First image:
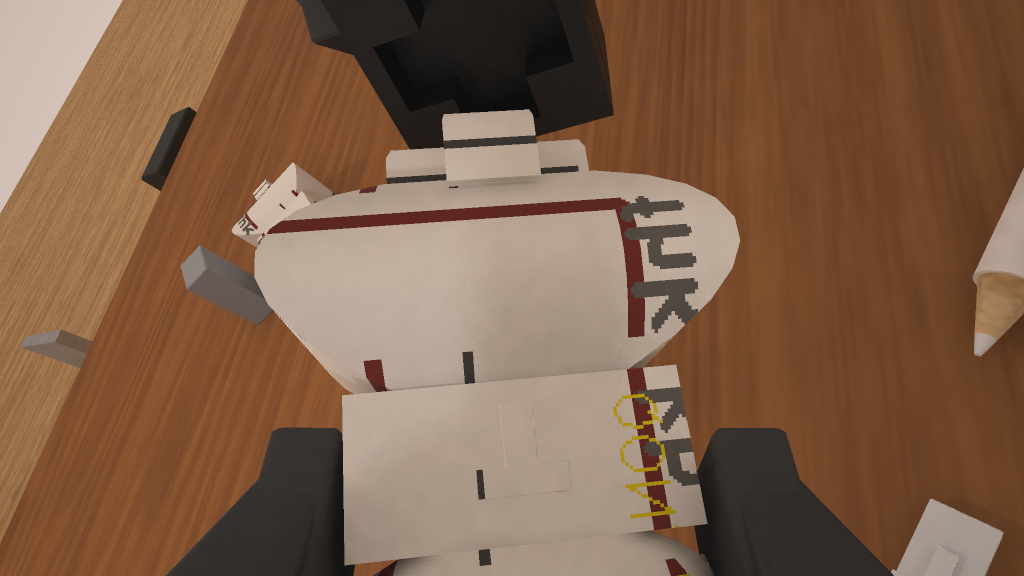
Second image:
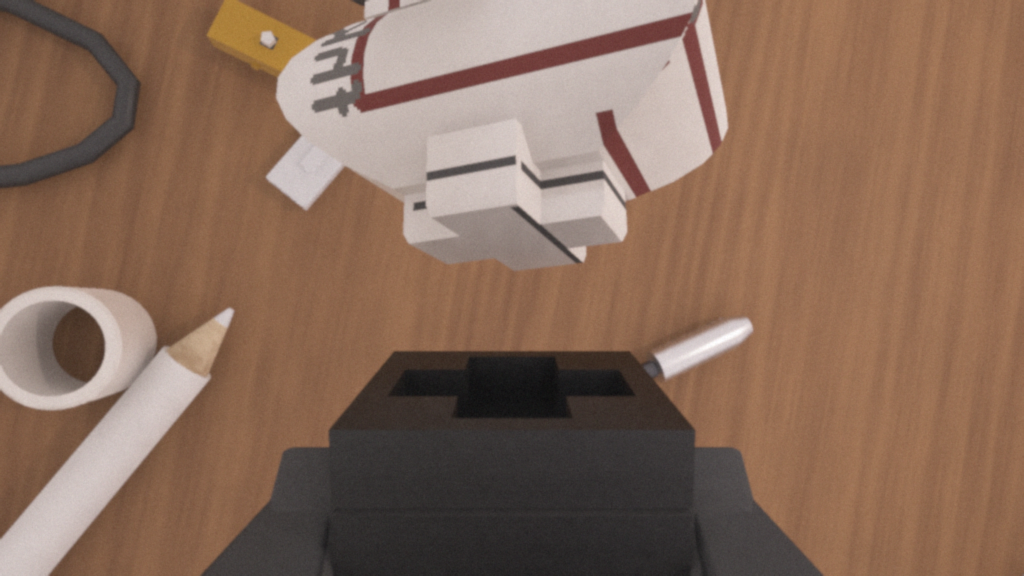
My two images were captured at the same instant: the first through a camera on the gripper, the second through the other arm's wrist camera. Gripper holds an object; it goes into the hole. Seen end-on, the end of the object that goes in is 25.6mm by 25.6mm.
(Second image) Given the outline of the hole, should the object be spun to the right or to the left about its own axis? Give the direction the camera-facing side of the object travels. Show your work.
Across its tip, its midline runs from (429, 254) to (611, 229)
Matched to the hole, that would run from (417, 243) to (613, 241)
So it's rolled about 22° to the left
Final answer: right

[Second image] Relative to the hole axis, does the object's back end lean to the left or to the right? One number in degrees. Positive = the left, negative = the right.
1

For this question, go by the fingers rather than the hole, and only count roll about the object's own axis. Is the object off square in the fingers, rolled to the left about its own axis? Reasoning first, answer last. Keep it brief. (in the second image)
Across its tip, its midline runs from (429, 254) to (611, 229)
Square in the fingers, that would run from (425, 252) to (613, 231)
So it's rolled about 4° to the left
Final answer: yes

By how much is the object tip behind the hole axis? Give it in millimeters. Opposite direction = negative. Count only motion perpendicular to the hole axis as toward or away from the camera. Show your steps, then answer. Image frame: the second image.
The second image: tip at (515, 242), hole at (512, 381)
The first image: tip at (485, 165), hole at (474, 54)
Let g be the gap along the axis, d the offset away from the second image's camera, and s the offset to the right in the second image
s ≈ 0.4 mm
In the second image it looks 17.0 mm out along the axis: 0.97 g + 0.26 d = 17.0
In the first image it looks 13.9 mm out along the axis: 0.51 g + 0.75 d + 0.41 s = 13.9
Solving: g = 15.4 mm, d = 7.8 mm
Final answer: 7.8

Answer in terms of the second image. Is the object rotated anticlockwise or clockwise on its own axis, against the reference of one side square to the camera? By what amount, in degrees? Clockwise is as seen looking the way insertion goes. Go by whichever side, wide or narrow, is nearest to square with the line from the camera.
clockwise, 22°

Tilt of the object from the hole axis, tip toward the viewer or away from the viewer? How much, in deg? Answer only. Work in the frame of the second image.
toward, 21°

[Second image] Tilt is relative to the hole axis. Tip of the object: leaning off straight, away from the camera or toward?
Toward
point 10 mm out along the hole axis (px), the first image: (469, 95)
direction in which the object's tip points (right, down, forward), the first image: [-0.10, -0.93, 0.35]
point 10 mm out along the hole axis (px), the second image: (512, 295)
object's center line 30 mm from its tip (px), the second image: (512, 29)
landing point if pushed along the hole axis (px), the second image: (515, 366)
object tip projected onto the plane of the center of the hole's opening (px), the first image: (490, 99)
